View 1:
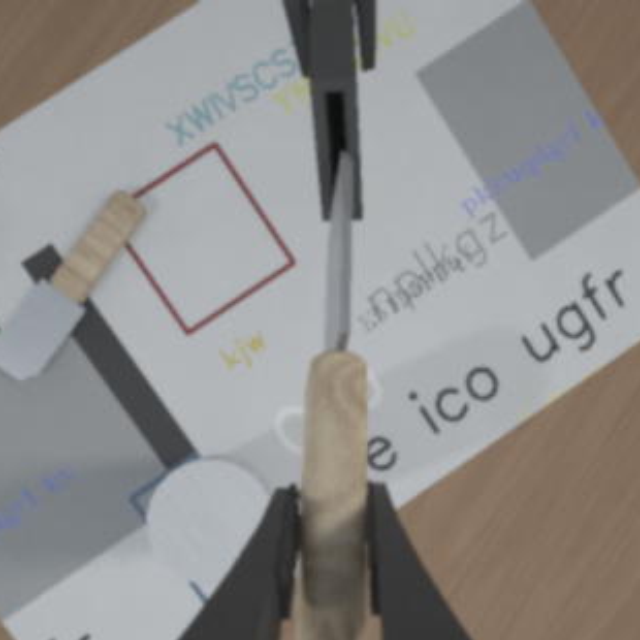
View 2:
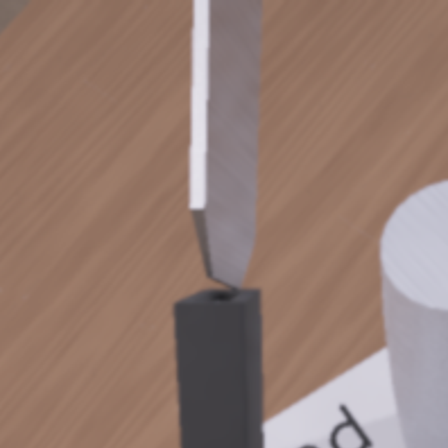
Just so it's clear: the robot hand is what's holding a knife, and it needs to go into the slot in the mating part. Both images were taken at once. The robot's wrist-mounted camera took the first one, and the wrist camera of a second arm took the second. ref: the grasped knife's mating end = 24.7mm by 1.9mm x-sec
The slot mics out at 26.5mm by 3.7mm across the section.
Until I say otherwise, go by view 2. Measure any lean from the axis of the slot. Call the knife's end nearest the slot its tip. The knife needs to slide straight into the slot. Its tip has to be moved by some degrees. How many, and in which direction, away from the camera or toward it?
10 degrees, away from the camera.
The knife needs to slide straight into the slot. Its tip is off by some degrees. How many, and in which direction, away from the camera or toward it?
10 degrees, toward the camera.
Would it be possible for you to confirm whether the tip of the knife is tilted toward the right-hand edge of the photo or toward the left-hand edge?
It is tilted toward the left-hand edge.
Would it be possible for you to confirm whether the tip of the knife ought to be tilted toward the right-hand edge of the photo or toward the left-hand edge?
It ought to be tilted toward the right-hand edge.
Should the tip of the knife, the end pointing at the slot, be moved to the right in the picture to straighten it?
Yes
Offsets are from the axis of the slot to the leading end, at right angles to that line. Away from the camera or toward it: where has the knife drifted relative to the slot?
Away from it
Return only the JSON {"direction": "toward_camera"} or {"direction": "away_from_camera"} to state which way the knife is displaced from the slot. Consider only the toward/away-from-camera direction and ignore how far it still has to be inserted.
{"direction": "away_from_camera"}
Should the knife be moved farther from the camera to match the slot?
No
